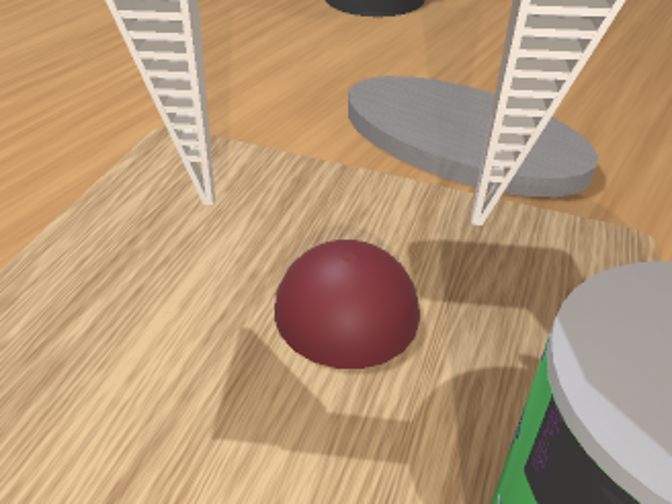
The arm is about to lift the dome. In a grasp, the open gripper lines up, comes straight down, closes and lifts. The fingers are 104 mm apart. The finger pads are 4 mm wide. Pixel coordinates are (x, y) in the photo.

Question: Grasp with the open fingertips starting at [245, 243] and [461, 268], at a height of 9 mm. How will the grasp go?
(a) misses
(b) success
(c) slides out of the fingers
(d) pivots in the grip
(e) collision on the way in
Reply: c
